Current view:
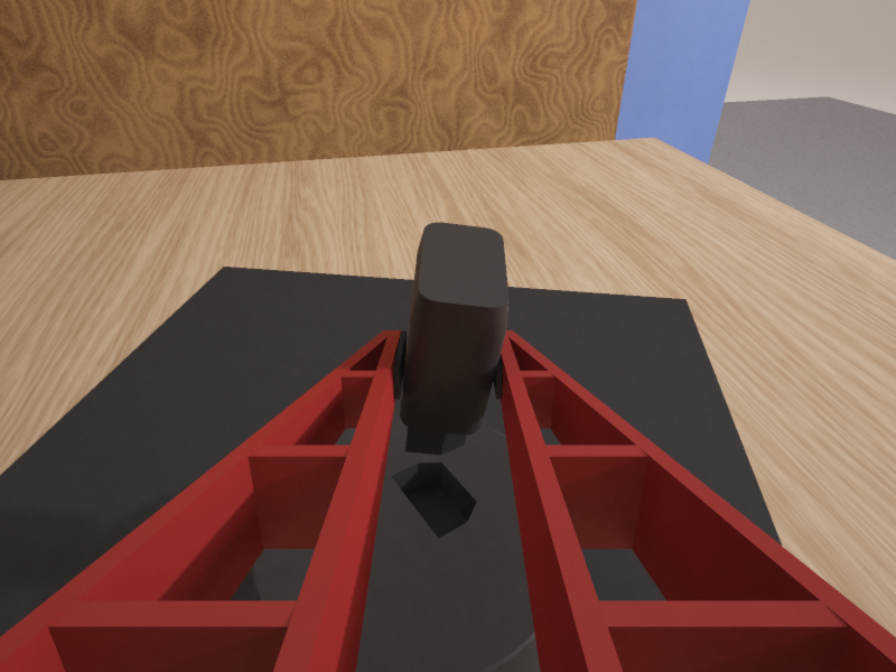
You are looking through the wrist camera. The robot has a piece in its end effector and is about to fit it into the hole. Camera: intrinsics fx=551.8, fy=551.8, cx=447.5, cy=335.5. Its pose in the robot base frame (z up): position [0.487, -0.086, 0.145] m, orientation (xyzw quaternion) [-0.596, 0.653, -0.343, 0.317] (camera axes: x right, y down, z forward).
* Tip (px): [436, 415]
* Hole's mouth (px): [436, 493]
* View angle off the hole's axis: 40 degrees
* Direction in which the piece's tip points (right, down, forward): [-0.12, 0.73, 0.67]
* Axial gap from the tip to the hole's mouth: 23 mm
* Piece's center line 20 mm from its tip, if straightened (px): [435, 348]
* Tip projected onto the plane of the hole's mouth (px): [438, 479]
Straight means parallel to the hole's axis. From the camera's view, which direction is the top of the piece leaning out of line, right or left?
Right
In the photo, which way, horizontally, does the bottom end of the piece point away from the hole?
Left
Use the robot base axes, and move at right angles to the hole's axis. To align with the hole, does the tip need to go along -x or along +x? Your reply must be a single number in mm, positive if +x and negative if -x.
-4
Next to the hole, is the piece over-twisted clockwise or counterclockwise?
clockwise
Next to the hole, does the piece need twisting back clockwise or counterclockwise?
counterclockwise
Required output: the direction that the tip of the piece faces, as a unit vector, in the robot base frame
[0.15, 0.12, -0.98]
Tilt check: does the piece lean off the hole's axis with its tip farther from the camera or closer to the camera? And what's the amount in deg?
9 degrees farther
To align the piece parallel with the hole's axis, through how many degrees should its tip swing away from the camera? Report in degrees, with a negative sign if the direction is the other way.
-9
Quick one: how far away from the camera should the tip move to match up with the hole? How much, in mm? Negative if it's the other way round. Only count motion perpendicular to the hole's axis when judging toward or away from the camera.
-5
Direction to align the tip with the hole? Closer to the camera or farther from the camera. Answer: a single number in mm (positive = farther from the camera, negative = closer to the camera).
-5
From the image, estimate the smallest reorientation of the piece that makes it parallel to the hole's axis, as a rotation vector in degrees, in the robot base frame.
[-7, 9, 0]
